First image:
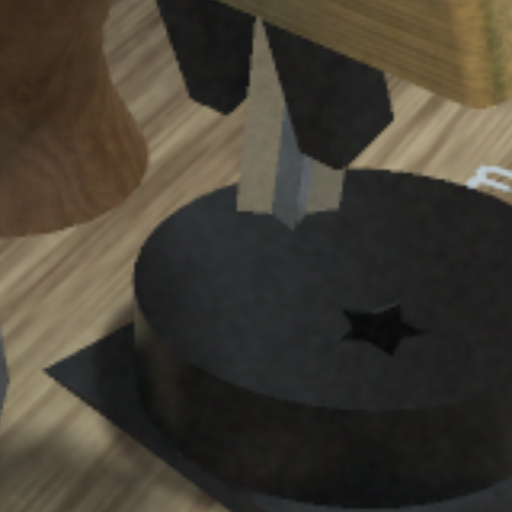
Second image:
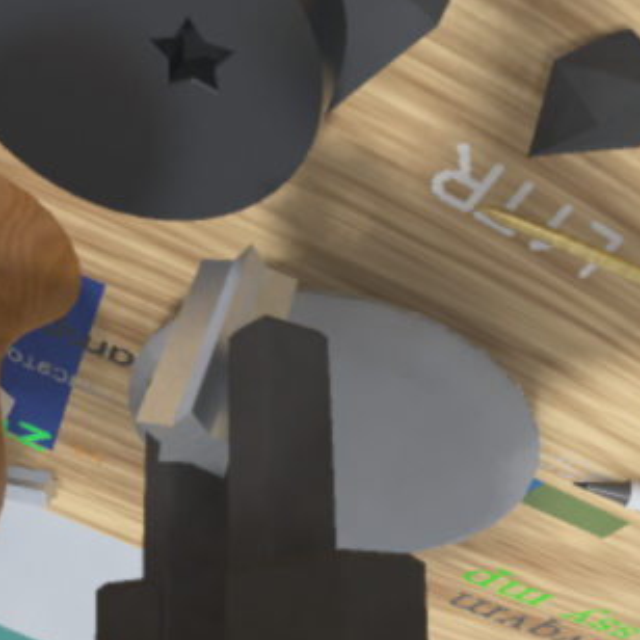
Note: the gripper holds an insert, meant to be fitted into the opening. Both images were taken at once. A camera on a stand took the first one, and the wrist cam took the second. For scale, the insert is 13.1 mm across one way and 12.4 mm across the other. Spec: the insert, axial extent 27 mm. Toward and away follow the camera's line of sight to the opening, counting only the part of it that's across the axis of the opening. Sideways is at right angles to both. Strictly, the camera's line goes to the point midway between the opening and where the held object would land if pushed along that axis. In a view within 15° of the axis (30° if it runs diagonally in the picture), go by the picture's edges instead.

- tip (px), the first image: [284, 199]
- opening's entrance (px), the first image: [379, 326]
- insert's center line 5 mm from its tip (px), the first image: [289, 165]
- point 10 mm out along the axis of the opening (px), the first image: [385, 267]
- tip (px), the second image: [248, 280]
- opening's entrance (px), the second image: [189, 58]
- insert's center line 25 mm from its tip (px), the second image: [195, 431]
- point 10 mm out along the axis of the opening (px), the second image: [165, 93]
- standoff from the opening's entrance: 30 mm
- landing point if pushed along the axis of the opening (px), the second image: [304, 145]
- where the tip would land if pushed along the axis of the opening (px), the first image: [274, 392]

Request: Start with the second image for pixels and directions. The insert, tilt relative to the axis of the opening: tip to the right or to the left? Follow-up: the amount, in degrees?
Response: left, 1°

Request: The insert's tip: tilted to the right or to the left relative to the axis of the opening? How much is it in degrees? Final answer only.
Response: left, 1°

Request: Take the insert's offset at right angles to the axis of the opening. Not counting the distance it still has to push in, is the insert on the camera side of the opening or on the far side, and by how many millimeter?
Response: On the far side, 5 mm.

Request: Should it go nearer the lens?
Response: Yes

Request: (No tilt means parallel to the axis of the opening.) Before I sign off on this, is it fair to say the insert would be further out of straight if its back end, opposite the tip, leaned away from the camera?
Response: No

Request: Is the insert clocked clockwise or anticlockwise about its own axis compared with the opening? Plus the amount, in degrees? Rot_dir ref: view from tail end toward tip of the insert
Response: clockwise, 2°
